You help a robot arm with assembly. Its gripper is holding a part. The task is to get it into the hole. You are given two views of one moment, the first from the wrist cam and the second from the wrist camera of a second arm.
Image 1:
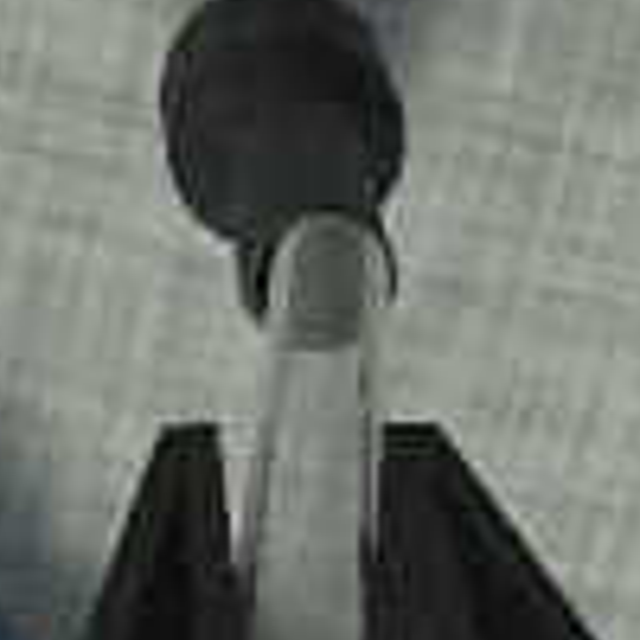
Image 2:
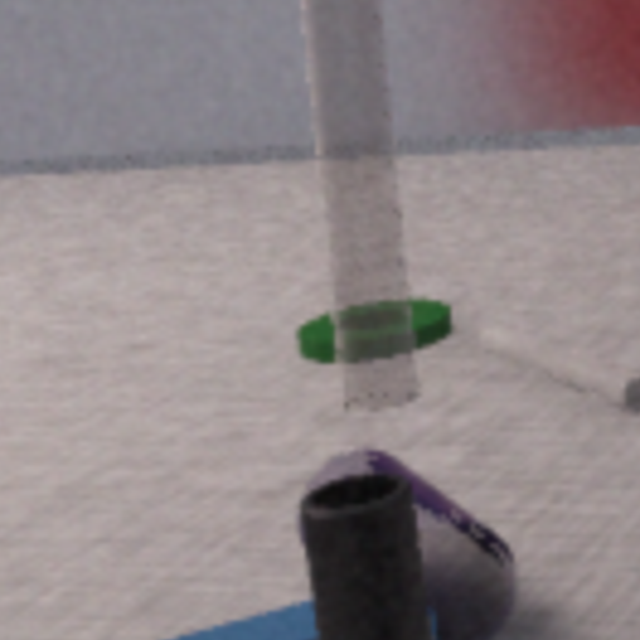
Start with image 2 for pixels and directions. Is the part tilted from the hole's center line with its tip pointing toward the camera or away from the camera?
Toward
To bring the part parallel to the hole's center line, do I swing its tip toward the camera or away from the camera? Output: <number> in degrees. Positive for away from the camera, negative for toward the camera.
+5.4
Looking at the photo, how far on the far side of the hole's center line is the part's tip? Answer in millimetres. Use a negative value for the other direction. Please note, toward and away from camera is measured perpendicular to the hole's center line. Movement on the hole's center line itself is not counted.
-1
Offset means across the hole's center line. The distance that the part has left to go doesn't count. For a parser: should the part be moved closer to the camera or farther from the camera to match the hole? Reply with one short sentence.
It should be moved farther from the camera.
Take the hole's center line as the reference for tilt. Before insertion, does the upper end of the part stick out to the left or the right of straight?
right
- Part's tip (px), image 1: (329, 270)
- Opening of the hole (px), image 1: (318, 280)
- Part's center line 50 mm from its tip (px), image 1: (311, 554)
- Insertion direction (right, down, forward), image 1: [0.03, -0.24, 0.97]
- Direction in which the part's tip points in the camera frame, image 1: [0.13, -0.24, 0.96]
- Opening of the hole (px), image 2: (355, 491)
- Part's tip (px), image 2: (380, 401)
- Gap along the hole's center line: 10 mm
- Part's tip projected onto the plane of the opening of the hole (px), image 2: (392, 488)
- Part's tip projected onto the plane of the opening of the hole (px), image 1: (319, 228)
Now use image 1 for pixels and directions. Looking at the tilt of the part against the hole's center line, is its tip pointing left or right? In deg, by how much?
Right, 5.6°
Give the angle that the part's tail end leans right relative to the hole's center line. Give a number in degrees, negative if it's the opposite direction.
-5.6
